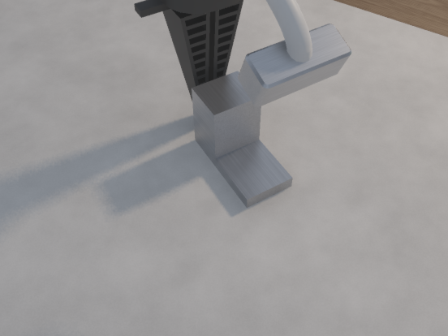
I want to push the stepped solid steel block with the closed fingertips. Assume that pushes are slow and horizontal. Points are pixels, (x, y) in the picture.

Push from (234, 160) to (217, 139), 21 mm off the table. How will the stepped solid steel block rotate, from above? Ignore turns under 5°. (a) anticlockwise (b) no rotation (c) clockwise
c
